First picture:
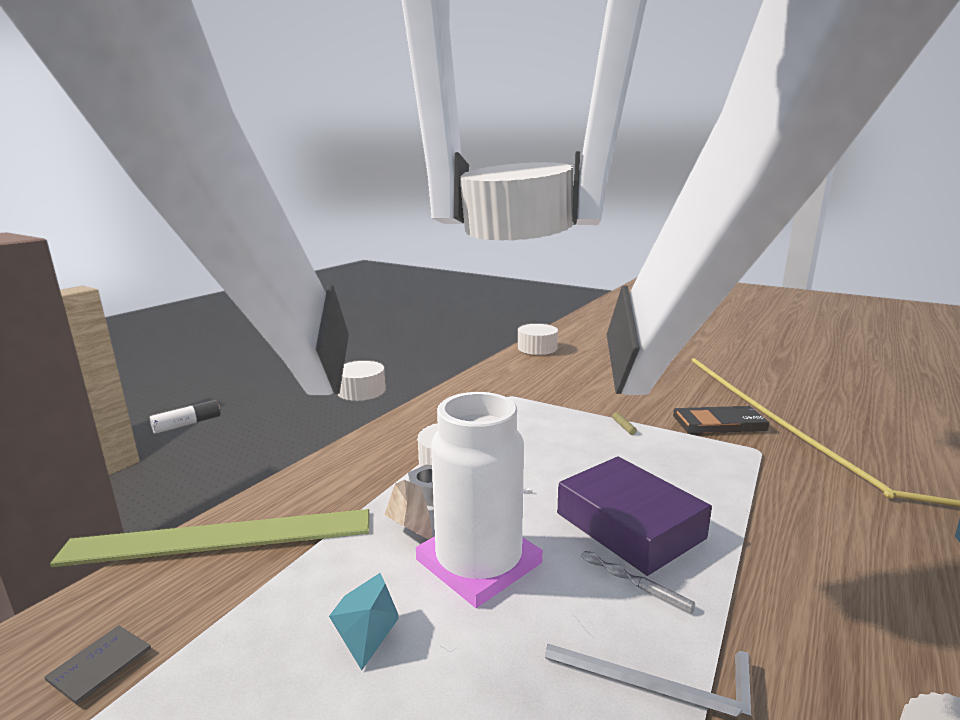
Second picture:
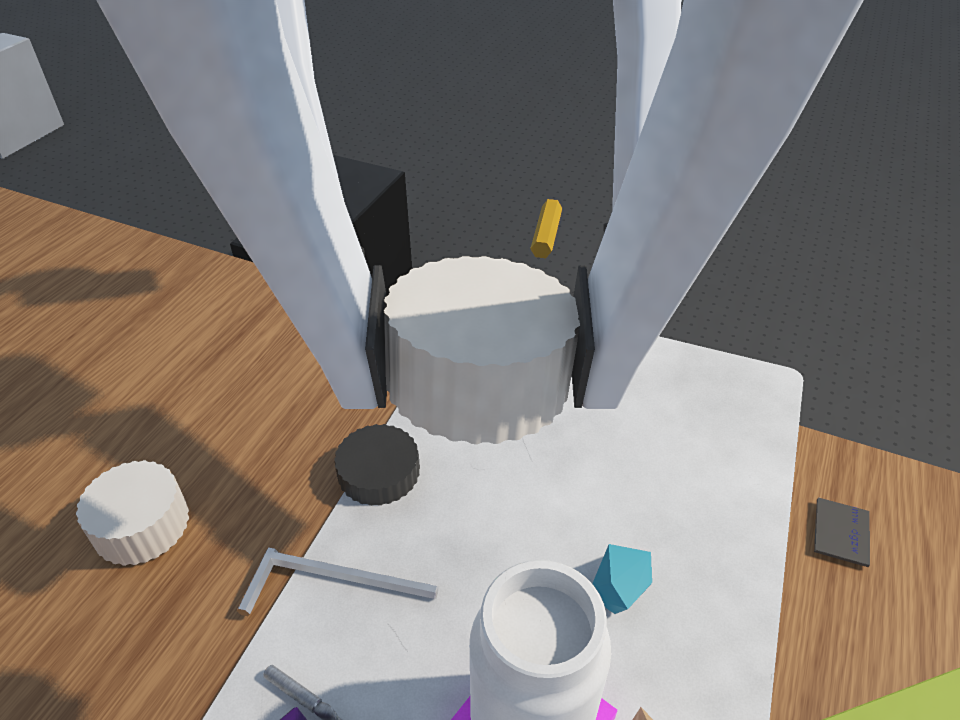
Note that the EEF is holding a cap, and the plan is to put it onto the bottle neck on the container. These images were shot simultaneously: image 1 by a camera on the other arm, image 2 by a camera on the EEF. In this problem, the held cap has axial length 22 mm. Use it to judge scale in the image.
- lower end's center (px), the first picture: [518, 226]
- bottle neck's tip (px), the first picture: [477, 407]
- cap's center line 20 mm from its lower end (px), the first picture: [516, 175]
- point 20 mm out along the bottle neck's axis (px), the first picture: [476, 369]
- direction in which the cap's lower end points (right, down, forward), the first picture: [0.09, 0.90, 0.43]
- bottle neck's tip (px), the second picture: [543, 614]
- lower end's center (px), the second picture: [477, 380]
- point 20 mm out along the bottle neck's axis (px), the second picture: [547, 580]
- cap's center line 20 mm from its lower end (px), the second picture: [482, 312]
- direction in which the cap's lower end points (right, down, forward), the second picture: [-0.06, 0.79, 0.61]
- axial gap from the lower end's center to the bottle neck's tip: 88.9 mm
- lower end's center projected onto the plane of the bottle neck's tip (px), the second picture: [478, 573]
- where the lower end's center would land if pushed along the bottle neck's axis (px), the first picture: [516, 422]
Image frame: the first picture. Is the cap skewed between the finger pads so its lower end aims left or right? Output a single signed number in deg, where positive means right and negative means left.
3.5
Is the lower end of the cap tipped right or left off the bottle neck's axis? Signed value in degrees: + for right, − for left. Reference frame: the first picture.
4.2
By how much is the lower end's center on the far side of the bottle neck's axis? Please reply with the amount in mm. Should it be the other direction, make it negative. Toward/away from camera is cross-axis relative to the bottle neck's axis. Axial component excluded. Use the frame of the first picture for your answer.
-16.5
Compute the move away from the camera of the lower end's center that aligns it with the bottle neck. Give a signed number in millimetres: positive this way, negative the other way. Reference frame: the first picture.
16.5
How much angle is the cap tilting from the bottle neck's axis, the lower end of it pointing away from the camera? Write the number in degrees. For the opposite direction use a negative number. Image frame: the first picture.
5.9
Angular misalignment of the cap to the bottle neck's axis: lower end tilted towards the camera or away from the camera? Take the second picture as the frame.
towards
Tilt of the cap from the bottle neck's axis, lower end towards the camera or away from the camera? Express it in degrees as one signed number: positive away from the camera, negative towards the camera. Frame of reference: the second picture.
-6.6
